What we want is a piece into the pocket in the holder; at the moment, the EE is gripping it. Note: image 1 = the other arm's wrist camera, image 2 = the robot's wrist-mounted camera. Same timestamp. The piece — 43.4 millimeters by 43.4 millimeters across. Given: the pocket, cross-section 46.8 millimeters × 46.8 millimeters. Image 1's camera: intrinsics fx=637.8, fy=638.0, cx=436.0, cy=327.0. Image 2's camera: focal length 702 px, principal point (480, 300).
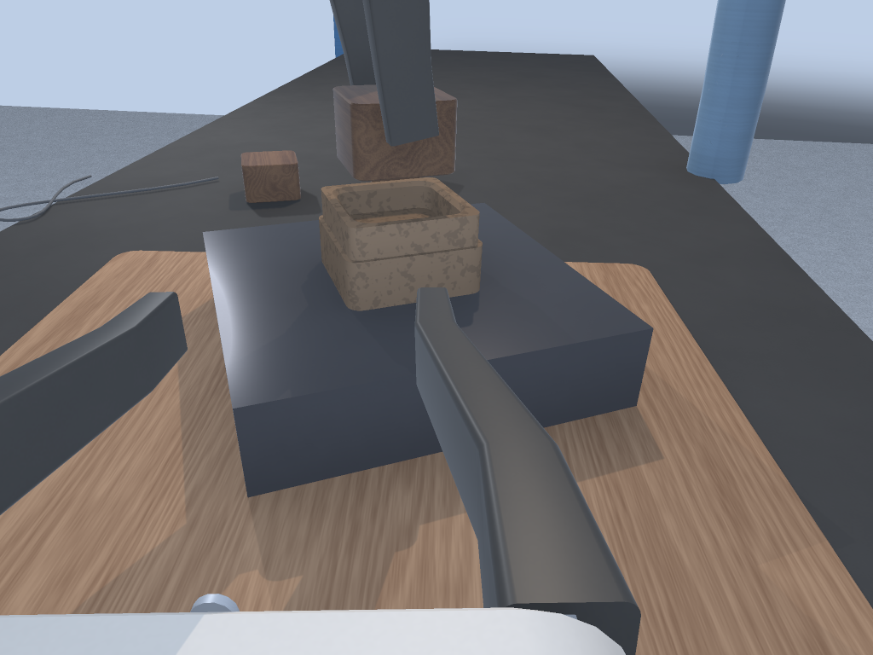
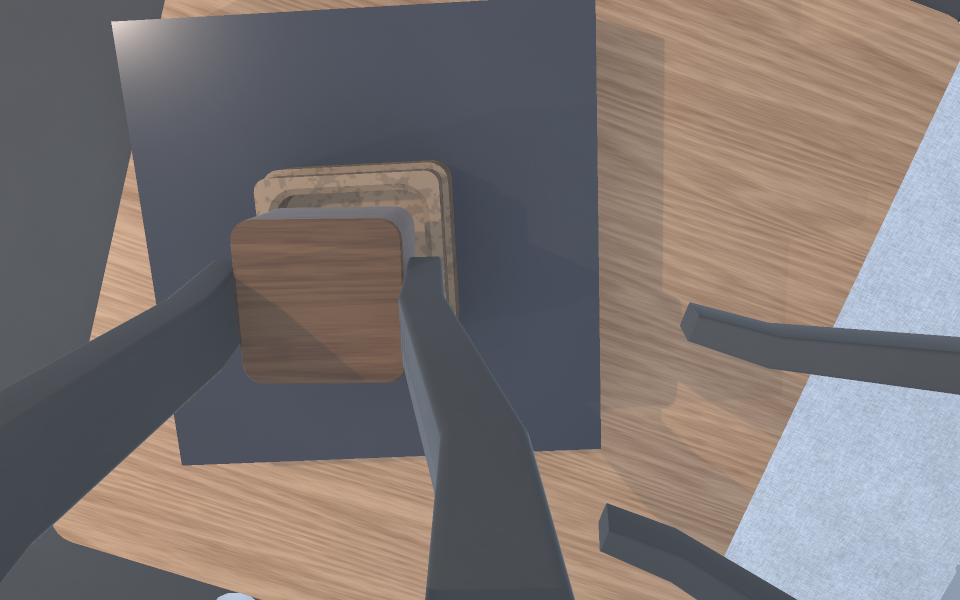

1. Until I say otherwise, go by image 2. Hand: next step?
Twist the piece 2° counterclockwise, as seen from its back end. Then push it straight in.
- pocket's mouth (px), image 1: (397, 199)
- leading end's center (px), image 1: (394, 164)
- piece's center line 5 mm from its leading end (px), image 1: (394, 152)
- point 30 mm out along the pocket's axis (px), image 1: (396, 131)
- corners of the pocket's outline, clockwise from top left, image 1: (333, 189), (428, 180), (465, 211), (359, 222)
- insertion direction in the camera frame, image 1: [-0.02, 0.87, 0.49]
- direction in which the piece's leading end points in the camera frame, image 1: [-0.02, 0.87, 0.49]
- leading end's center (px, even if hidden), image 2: (343, 280)
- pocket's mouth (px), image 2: (353, 266)
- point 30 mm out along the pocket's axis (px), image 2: (332, 286)
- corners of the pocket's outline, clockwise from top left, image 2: (271, 196), (421, 188), (431, 334), (288, 340)
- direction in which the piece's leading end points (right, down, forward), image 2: [0.02, -0.23, 0.97]
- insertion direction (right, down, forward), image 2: [0.02, -0.23, 0.97]
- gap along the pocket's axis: 16 mm
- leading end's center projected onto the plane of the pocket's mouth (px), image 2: (353, 270)
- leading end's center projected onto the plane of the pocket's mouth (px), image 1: (394, 200)
